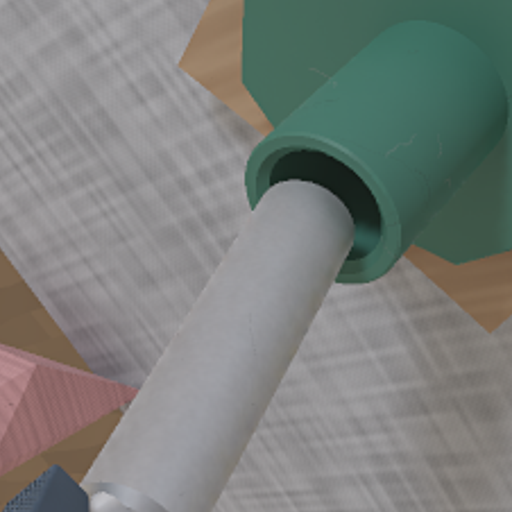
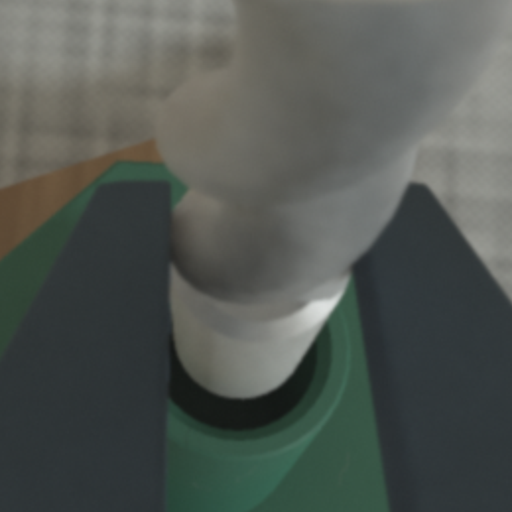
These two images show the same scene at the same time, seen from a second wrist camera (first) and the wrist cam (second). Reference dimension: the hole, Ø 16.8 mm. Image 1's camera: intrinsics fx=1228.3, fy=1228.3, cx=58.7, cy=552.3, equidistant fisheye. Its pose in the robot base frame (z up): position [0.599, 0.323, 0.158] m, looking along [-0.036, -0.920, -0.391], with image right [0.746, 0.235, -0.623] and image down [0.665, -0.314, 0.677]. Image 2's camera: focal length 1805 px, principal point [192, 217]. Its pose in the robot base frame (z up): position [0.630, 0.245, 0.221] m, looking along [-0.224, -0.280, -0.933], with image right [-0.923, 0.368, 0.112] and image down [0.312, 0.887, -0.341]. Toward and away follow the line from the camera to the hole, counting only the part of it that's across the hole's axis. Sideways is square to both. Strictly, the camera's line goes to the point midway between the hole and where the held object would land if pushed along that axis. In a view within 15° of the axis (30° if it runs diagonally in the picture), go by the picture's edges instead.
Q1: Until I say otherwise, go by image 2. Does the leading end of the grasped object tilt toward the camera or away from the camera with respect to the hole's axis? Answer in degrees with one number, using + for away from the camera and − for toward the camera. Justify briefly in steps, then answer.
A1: If it were straight, the grasped object would be seen about 18° from end-on
It's seen about 6° from end-on
Its tail end leans 18 - 6 = 12° toward the camera, so its leading end points away from the camera
=> 12

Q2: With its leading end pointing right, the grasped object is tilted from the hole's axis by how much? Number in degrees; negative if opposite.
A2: 1

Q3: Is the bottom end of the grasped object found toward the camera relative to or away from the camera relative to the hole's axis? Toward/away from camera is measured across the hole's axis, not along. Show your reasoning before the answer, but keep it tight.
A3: Image 2: leading end at [239, 333], hole at [236, 345]
Image 1: leading end at [309, 217], hole at [319, 211]
Let g be the gap along the axis, d the offset away from image 2's camera, and s the offset to the right in image 2
s ≈ -0.2 mm
In image 2 it looks 1.2 mm out along the axis: 0.31 g + 0.95 d = 1.2
In image 1 it looks 1.4 mm out along the axis: 0.73 g + 0.5 d - 0.46 s = 1.4
Solving: g = 1.2 mm, d = 0.9 mm
=> Away
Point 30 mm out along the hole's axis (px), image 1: [185, 350]
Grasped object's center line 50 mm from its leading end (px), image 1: [148, 495]
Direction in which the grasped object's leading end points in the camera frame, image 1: [0.45, -0.73, 0.50]
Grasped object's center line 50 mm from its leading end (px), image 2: [257, 259]
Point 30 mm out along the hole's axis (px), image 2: [284, 247]
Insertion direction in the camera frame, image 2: [-0.11, 0.34, 0.93]
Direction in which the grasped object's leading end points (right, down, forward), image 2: [0.00, 0.17, 0.99]
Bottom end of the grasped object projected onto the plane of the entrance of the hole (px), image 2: [237, 337]
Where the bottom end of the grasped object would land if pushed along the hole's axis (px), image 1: [314, 212]
